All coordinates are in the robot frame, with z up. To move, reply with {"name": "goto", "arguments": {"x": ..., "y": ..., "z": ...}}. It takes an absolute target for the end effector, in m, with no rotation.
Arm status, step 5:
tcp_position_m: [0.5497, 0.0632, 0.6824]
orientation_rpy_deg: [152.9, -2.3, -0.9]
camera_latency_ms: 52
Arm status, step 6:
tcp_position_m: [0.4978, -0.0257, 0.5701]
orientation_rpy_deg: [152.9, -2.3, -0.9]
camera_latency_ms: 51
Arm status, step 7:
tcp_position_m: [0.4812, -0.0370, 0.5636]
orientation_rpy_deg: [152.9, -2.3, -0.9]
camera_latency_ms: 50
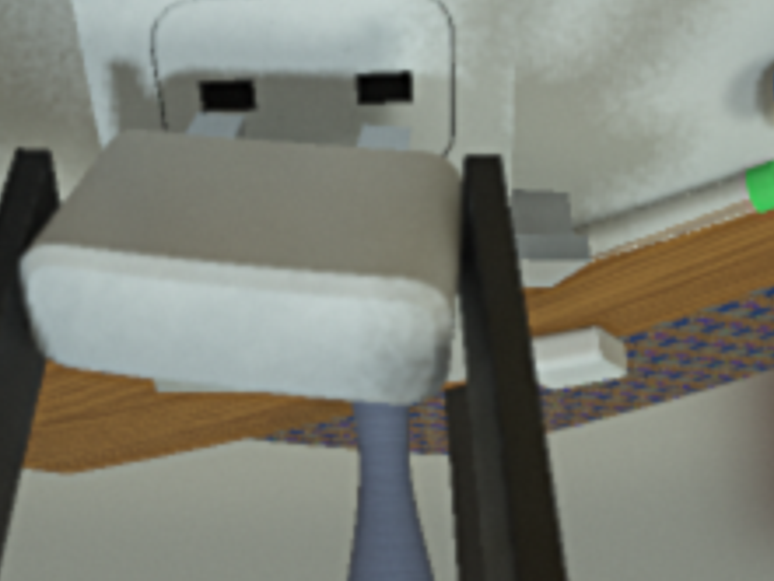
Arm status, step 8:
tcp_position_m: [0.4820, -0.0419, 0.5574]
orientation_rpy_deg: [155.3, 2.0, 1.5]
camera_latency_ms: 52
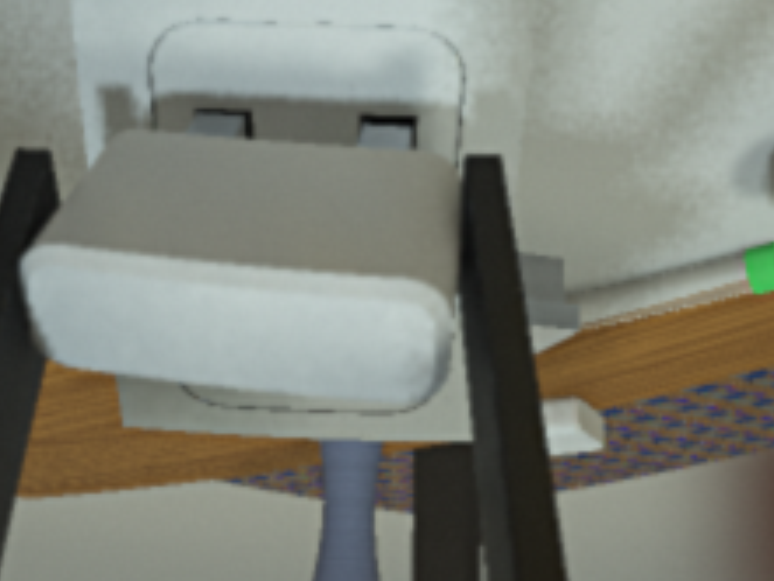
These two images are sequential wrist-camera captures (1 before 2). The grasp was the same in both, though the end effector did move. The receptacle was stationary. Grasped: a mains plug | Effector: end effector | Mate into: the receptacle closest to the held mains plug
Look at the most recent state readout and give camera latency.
52 ms
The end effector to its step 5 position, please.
{"name": "goto", "arguments": {"x": 0.5497, "y": 0.0632, "z": 0.6824}}
